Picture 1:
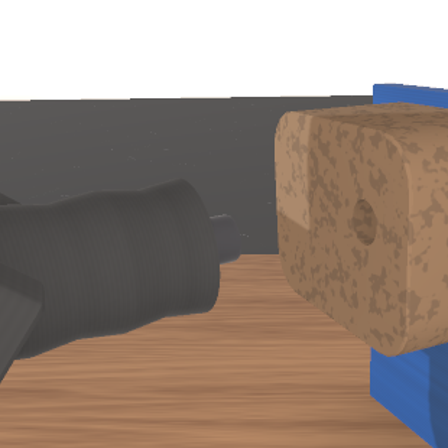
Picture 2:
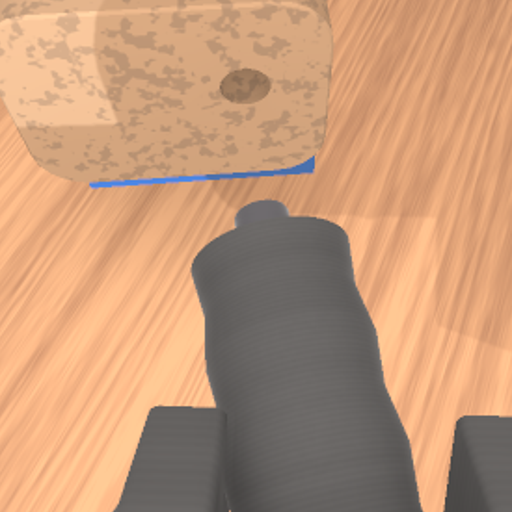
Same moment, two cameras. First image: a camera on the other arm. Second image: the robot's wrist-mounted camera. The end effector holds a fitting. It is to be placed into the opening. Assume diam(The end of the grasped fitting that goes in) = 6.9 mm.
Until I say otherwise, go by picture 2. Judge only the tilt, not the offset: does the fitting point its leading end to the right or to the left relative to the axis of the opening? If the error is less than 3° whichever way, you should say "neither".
Left
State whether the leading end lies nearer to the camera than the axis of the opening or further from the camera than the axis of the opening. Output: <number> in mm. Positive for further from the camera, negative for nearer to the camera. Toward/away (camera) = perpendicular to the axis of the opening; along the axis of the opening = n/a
-1.2
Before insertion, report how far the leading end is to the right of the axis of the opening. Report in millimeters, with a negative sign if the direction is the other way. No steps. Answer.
0.7
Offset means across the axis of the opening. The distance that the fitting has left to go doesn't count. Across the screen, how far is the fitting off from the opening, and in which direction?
0.7 mm to the right
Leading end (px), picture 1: (230, 237)
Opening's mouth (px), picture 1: (364, 222)
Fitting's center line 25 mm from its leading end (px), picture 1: (54, 273)
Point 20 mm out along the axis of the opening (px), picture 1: (247, 241)
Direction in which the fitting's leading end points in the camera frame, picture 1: [0.84, -0.22, 0.50]
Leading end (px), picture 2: (261, 214)
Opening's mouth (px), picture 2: (245, 87)
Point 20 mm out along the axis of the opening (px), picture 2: (254, 201)
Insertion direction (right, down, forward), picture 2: [-0.08, -0.84, 0.54]
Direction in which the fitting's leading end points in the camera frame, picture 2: [-0.20, -0.83, 0.53]
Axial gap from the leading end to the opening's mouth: 22.8 mm
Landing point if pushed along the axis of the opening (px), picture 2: (250, 80)
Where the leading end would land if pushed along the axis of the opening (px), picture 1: (366, 215)
